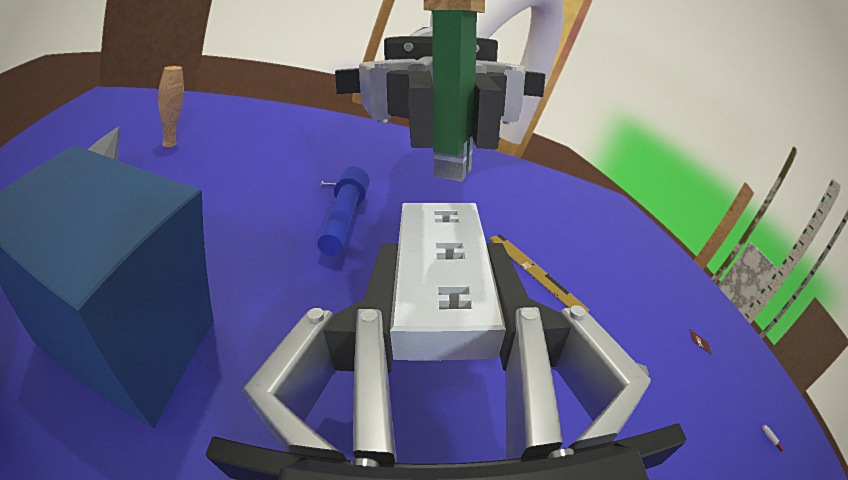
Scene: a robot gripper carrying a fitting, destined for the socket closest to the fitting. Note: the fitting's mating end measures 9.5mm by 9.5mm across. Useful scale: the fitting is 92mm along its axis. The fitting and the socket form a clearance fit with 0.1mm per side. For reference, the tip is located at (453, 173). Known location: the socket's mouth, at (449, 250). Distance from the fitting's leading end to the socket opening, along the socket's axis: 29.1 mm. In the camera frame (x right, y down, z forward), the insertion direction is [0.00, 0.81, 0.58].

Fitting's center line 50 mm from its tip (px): (455, 15)
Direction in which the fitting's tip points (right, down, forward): [0.01, 0.80, 0.59]
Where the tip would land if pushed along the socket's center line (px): (449, 245)
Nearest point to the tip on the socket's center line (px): (453, 177)
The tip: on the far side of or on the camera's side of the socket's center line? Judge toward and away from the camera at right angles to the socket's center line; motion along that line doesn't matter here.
Far side
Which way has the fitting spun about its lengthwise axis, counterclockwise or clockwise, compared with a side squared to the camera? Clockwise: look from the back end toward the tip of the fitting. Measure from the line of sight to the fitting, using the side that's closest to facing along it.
Clockwise
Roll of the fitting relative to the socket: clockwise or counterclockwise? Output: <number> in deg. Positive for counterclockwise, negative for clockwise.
-24
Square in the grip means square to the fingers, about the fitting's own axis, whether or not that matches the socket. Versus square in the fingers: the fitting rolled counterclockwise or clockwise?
Clockwise
